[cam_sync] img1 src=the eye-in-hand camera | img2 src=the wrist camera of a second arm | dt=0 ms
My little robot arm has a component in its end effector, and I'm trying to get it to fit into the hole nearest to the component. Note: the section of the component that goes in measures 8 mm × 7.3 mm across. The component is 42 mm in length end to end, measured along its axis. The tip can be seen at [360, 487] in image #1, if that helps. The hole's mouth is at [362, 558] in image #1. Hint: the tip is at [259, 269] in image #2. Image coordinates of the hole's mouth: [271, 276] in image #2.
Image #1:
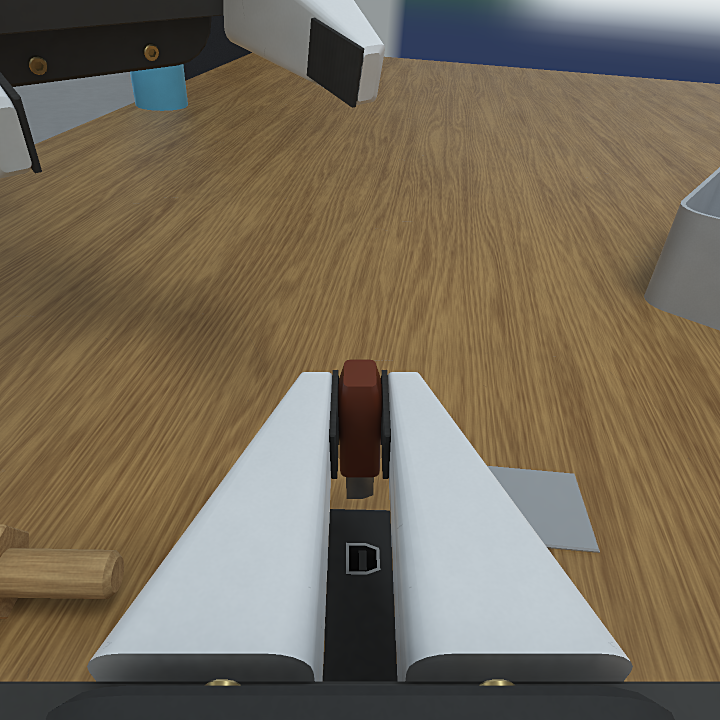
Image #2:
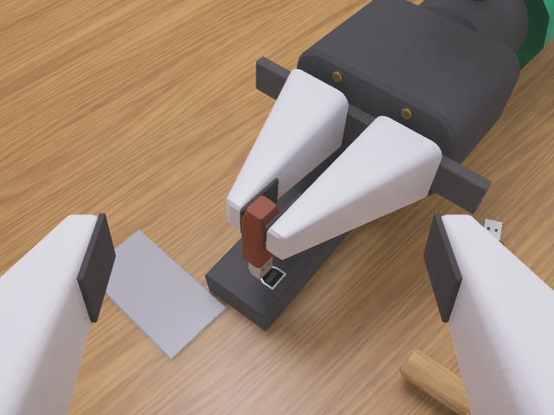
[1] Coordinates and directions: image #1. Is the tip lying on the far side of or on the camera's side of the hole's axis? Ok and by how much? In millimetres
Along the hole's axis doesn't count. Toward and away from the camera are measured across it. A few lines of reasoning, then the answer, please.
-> Image #1: tip at [360, 487], hole at [362, 558]
Image #2: tip at [259, 269], hole at [271, 276]
Let g be the gap along the axis, d the offset away from image #1's camera, and s the offset to the right in image #1
s ≈ -2.6 mm
In image #1 it looks 18.3 mm out along the axis: 0.58 g + 0.81 d + 0.01 s = 18.3
In image #2 it looks 3.6 mm out along the axis: 0.49 g - 0.55 d + 0.67 s = 3.6
Solving: g = 20.1 mm, d = 8.2 mm
So: Far side, 8.2 mm
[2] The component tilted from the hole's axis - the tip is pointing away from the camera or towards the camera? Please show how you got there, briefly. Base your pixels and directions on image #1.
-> If it were straight, the component would be seen about 42° from end-on
It's seen about 37° from end-on
Its back end leans 42 - 37 = 5° towards the camera, so its tip points away from the camera
So: Away
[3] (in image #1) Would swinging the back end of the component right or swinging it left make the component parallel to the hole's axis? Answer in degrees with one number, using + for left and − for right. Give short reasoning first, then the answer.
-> Tip at [360, 487]
30 mm back along its center line: [360, 410]
If it were straight, that would be at [366, 403]
The difference has a component of 6.1 px left
At about 4.1 px/mm, that's 6.1 / 4.1 = 1.5 mm
Its back end leans asin(1.5 / 30) = 3° that way, so its tip points right
So: -3
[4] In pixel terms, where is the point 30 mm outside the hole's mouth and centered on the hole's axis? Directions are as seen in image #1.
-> [369, 486]
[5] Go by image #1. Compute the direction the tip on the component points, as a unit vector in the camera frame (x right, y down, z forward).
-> [0.00, 0.76, 0.65]
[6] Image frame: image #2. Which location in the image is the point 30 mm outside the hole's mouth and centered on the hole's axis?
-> [266, 240]
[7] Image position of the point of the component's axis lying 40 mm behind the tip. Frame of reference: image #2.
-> [261, 211]
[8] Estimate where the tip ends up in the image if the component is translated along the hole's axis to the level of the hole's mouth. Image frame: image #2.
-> [262, 291]
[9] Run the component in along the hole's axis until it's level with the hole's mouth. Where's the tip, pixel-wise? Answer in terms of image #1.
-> [356, 533]
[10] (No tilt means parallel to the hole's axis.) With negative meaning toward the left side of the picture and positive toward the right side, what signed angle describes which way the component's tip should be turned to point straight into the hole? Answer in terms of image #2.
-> +6°
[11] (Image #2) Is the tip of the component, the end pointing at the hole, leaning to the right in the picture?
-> No
